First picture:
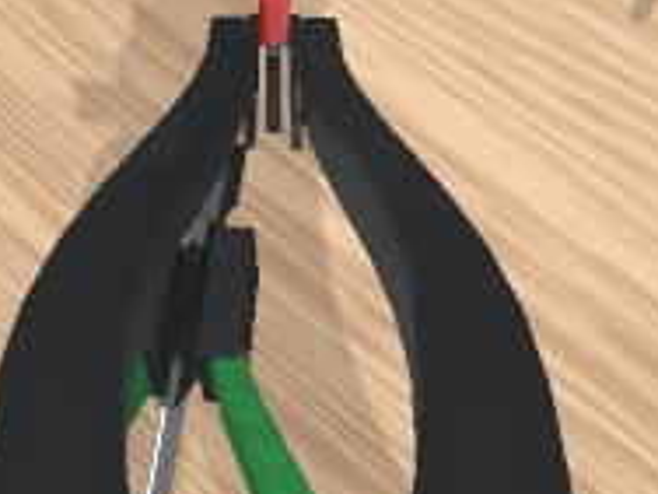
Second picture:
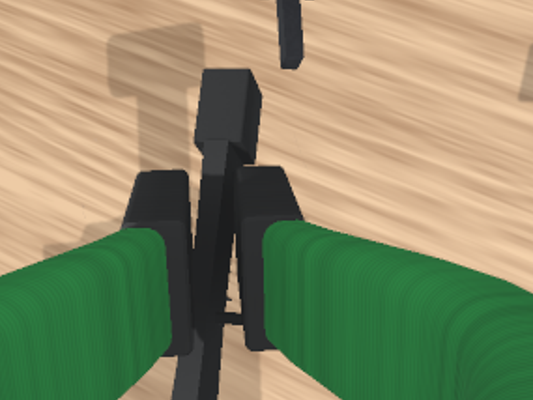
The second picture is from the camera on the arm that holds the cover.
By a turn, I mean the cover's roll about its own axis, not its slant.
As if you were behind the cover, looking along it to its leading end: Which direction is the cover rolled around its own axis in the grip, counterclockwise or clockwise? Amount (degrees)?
counterclockwise, 14°
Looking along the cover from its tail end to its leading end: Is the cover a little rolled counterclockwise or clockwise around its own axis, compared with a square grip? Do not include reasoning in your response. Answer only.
counterclockwise
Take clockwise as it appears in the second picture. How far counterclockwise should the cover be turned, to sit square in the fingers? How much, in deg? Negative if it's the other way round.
-14
